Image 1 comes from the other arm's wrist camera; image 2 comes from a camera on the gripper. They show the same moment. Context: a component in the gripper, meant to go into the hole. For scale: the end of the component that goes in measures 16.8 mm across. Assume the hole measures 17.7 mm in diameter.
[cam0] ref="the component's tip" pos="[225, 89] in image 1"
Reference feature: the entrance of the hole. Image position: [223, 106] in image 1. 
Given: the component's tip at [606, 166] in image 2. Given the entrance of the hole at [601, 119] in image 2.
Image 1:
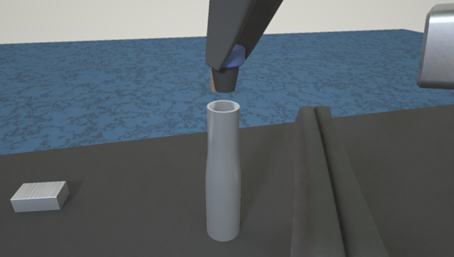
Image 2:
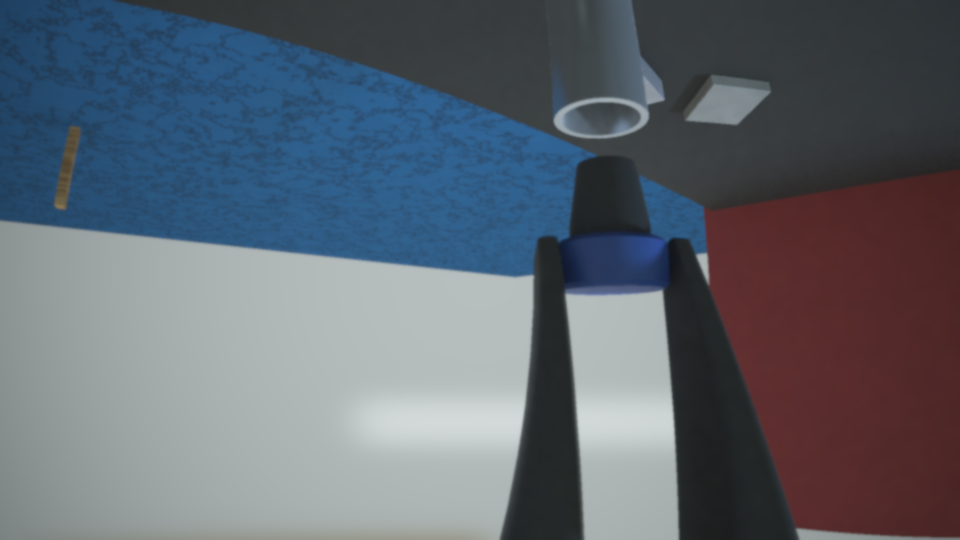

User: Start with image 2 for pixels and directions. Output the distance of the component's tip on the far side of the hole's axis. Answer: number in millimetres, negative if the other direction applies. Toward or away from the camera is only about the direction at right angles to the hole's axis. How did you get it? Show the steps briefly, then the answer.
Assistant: Image 2: tip at [606, 166], hole at [601, 119]
Image 1: tip at [225, 89], hole at [223, 106]
Let g be the gap along the axis, d the offset away from image 2's camera, and s the offset to the right in image 2
s ≈ 0.2 mm
In image 2 it looks 9.8 mm out along the axis: 0.91 g + 0.42 d = 9.8
In image 1 it looks 1.0 mm across the axis (right is positive): -0.94 d - 0.33 s = 1.0
Solving: g = 11.3 mm, d = -1.1 mm
Answer: -1.1
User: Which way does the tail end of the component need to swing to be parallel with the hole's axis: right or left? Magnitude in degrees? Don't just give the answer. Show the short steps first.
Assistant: Tip at [606, 166]
20 mm back along its center line: [611, 259]
If it were straight, that would be at [611, 259]
The difference has a component of 0.0 px right
At about 4.88 px/mm, that's 0.0 / 4.88 = 0.0 mm
Its tail end leans asin(0.0 / 20) = 0° that way
Answer: 0°
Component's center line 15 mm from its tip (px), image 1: [225, 65]
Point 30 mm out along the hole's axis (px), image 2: [609, 253]
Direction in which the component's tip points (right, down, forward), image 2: [0.00, -0.99, 0.13]
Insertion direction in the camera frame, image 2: [0.00, -0.99, 0.13]
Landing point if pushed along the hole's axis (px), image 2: [602, 117]
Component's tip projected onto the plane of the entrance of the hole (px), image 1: [224, 106]
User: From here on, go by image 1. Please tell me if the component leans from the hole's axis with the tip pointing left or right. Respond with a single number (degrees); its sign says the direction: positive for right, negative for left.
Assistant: 0
